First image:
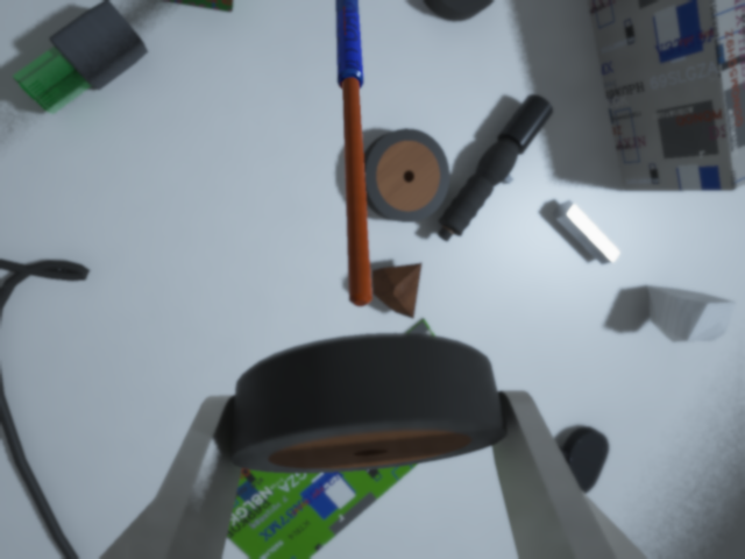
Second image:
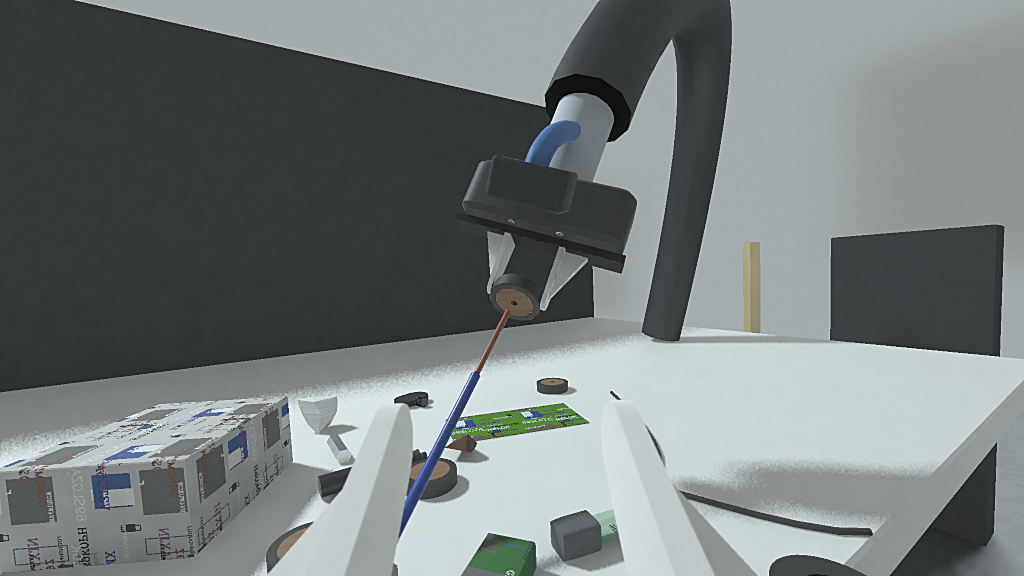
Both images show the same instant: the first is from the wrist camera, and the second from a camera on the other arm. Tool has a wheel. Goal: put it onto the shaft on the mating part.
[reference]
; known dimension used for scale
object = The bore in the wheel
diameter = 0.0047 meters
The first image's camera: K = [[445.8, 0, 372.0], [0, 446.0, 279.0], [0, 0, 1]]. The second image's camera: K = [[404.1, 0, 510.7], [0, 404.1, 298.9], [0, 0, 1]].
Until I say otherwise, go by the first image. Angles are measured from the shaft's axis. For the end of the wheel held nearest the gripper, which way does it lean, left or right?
right
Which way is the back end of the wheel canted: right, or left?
It's canted right.
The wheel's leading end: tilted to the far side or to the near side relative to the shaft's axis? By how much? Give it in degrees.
0.5° to the near side
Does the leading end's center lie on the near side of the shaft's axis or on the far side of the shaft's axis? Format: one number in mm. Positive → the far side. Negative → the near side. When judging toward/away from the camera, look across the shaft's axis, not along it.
4
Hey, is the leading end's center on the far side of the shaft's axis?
Yes
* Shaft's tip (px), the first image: (360, 303)
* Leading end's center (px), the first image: (365, 380)
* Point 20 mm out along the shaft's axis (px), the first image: (367, 444)
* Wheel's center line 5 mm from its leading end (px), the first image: (367, 415)
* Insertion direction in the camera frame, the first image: [-0.05, -0.86, 0.50]
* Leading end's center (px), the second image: (514, 303)
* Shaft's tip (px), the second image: (508, 310)
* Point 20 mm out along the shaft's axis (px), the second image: (519, 289)
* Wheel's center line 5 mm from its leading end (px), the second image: (516, 298)
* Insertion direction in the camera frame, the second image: [-0.36, 0.69, -0.62]
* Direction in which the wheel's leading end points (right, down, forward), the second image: [-0.32, 0.70, -0.64]
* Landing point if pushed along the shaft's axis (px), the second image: (508, 314)
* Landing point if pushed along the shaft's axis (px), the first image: (361, 315)
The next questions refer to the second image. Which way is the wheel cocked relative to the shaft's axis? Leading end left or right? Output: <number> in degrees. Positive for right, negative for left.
1.8
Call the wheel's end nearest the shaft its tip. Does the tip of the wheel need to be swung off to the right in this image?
No.
